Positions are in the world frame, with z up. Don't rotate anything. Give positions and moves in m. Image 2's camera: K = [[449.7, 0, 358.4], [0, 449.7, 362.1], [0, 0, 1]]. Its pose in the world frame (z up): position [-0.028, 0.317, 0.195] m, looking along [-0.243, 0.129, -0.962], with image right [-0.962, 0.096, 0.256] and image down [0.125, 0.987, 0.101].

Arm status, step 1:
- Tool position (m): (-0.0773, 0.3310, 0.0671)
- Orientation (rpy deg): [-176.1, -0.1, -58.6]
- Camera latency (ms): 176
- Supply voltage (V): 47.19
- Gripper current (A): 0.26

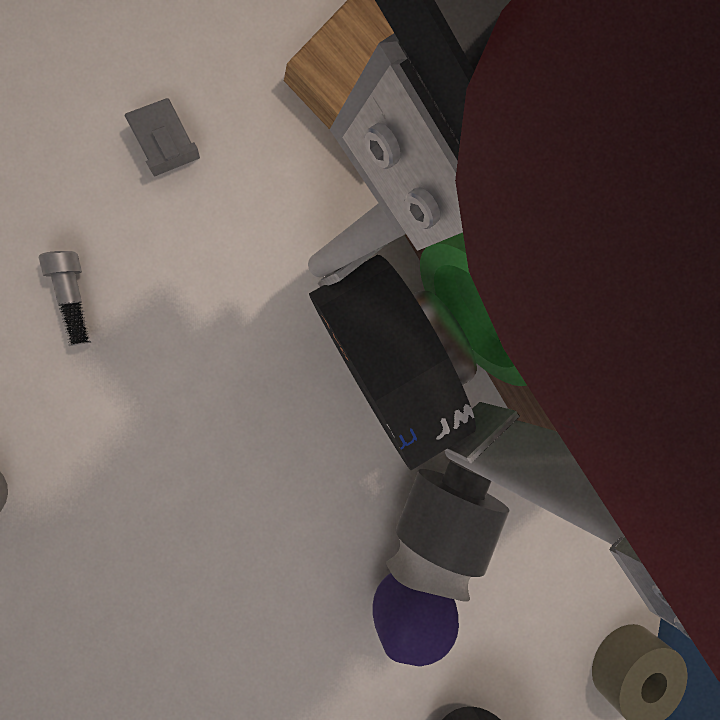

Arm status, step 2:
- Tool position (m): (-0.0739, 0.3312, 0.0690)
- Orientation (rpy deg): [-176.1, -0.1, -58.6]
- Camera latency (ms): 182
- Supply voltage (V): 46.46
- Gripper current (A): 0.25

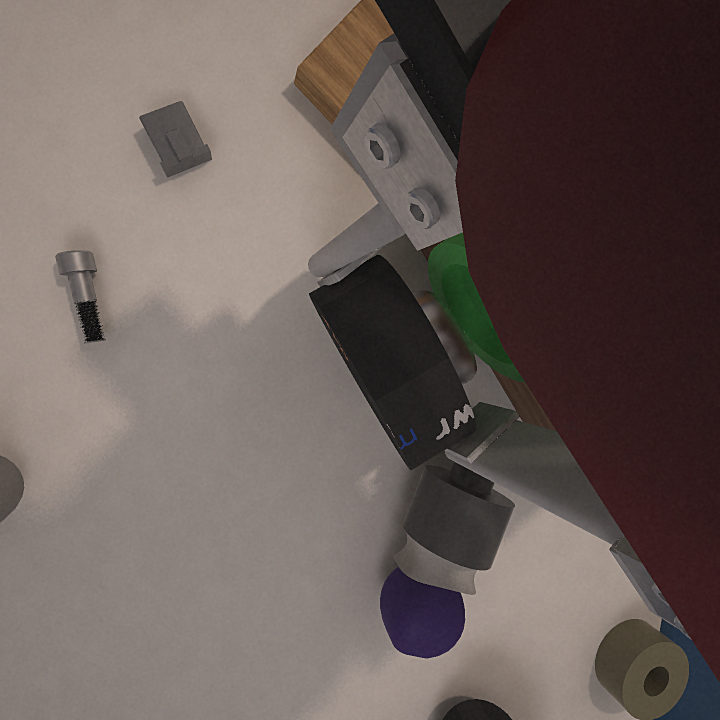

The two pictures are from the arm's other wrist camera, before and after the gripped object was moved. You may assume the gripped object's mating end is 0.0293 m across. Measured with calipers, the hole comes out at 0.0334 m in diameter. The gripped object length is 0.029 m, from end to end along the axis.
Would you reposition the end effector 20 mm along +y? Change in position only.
(0.0000, 0.0200, 0.0000)
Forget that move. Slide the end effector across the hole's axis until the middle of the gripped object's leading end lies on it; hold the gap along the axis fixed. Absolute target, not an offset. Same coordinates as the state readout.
(-0.0740, 0.3314, 0.0737)
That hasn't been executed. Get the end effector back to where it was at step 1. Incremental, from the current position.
(-0.0034, -0.0002, -0.0019)
